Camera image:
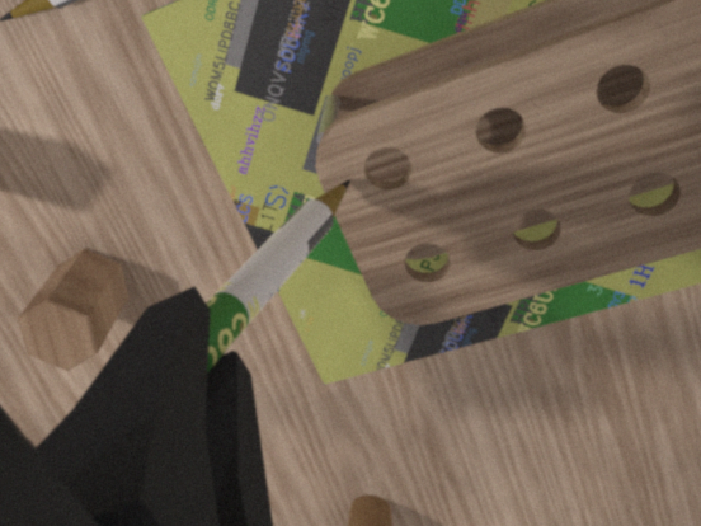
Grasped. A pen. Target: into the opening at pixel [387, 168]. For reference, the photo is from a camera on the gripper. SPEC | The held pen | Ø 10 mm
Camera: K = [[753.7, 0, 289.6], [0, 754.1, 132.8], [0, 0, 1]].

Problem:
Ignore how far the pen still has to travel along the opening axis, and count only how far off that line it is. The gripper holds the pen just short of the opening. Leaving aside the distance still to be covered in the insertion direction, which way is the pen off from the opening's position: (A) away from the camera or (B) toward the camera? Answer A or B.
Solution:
A
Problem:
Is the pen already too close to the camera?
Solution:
No
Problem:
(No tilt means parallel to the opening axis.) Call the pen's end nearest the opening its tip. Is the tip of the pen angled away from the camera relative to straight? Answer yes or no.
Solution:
no
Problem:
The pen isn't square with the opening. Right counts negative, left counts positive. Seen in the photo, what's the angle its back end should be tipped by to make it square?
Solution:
-20°
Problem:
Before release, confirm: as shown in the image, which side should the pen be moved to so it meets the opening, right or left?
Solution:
Right
